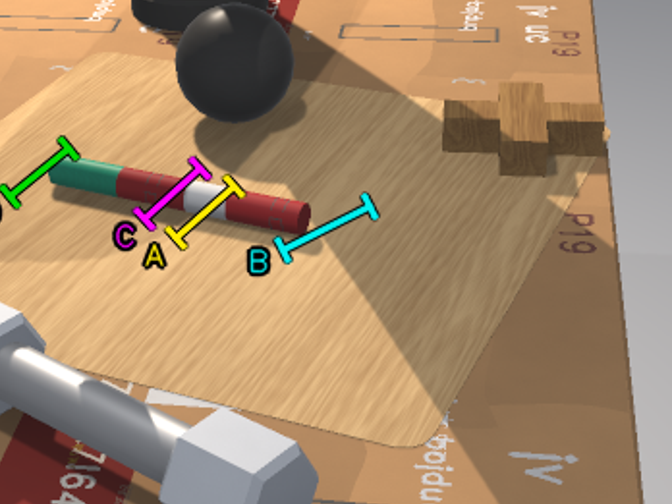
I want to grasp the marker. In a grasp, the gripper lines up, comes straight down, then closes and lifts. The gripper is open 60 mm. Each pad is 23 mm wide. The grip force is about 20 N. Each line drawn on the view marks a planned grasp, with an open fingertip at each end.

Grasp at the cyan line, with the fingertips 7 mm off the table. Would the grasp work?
No
